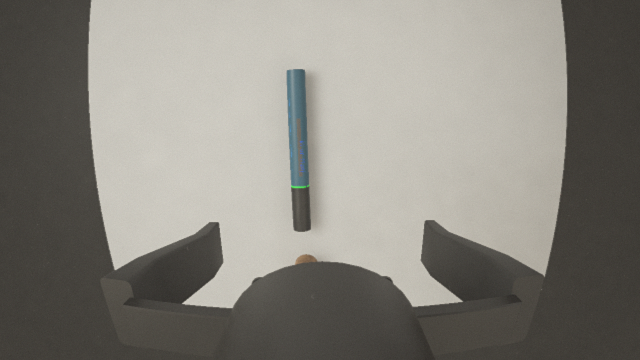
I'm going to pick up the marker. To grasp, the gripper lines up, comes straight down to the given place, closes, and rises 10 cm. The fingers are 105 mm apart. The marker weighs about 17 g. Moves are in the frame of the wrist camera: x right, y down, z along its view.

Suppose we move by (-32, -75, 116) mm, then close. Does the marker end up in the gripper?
Yes.
